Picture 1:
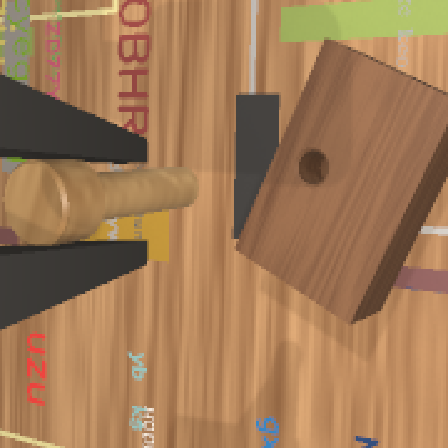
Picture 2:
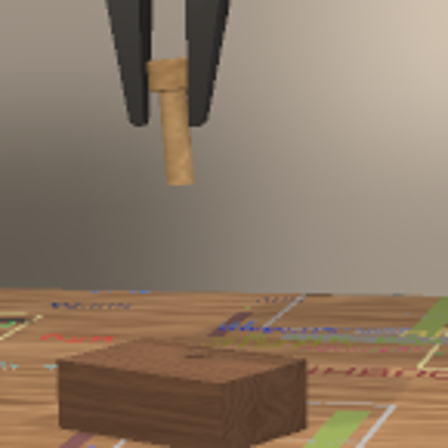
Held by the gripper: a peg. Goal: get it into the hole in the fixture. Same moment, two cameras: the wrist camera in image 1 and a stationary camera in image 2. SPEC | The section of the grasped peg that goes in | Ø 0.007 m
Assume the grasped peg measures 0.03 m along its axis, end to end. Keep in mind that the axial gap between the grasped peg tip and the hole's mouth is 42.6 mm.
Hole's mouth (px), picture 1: (311, 167)
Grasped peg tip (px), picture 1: (181, 186)
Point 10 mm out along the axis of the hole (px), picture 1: (288, 167)
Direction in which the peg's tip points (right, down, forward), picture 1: [0.43, -0.09, 0.90]
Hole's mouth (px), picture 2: (197, 354)
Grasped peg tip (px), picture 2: (180, 183)
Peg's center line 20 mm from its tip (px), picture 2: (173, 102)
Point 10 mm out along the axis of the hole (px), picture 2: (196, 315)
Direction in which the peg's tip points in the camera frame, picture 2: [0.10, 0.96, 0.26]
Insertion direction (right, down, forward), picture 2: [0.04, 0.96, 0.28]
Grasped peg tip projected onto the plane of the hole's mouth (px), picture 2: (185, 352)
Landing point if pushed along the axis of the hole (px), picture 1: (302, 184)
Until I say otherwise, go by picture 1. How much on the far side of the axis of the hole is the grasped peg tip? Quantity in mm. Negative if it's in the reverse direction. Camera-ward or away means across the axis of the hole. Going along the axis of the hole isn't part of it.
2.1
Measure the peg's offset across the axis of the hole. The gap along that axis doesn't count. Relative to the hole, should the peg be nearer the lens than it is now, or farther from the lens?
Nearer
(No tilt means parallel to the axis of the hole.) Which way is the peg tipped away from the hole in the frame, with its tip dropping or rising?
rising
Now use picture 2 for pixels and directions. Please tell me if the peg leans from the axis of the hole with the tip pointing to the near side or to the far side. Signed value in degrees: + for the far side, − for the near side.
-1
